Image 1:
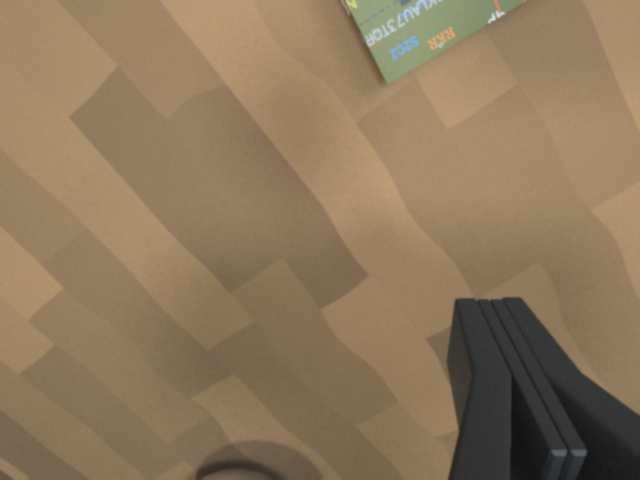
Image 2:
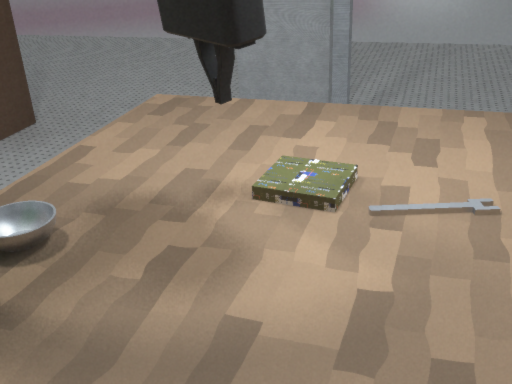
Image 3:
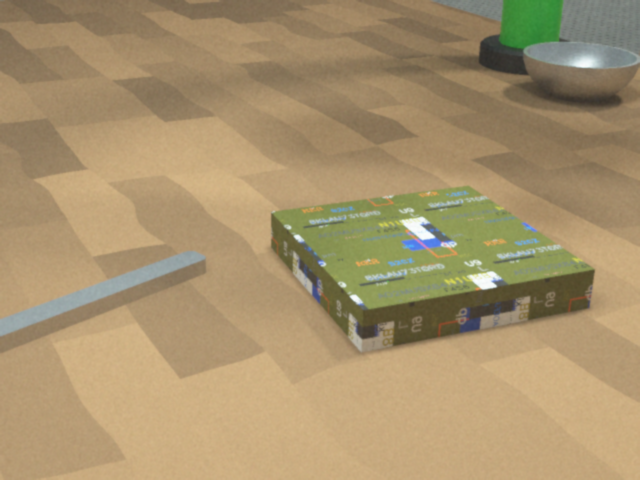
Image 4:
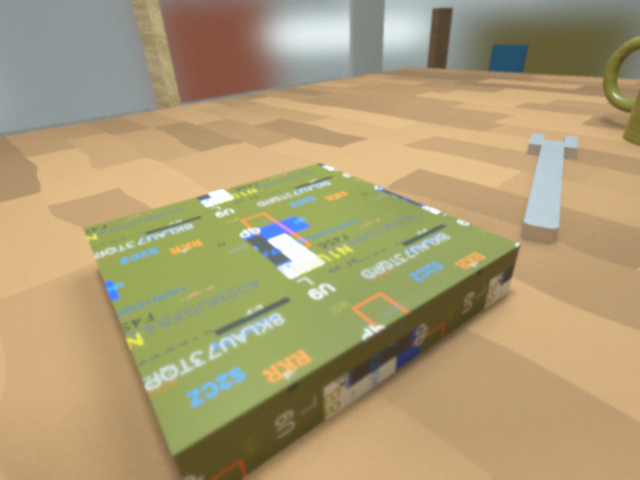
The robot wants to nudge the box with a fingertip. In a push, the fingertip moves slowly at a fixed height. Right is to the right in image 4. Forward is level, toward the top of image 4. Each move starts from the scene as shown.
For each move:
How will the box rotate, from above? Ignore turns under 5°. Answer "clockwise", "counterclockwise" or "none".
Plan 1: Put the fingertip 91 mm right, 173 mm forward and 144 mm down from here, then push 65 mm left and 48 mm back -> clockwise
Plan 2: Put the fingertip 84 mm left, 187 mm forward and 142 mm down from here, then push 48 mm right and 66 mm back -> counterclockwise
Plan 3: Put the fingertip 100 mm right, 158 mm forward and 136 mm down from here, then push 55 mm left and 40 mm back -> clockwise
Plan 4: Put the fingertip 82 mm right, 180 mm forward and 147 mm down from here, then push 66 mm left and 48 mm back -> none
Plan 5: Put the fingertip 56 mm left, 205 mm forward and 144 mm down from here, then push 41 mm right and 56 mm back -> none
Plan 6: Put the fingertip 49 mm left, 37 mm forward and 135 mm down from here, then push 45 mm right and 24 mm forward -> counterclockwise
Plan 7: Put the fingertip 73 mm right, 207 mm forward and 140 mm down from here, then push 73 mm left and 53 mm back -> counterclockwise
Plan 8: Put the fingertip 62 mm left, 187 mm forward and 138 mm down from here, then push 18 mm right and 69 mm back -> counterclockwise
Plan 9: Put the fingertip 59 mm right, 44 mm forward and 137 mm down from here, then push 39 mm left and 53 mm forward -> none
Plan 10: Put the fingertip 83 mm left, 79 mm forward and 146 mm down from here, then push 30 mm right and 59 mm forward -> clockwise
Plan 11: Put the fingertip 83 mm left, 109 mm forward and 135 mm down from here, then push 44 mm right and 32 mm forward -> clockwise
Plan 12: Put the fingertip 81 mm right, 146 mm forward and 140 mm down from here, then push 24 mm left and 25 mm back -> clockwise
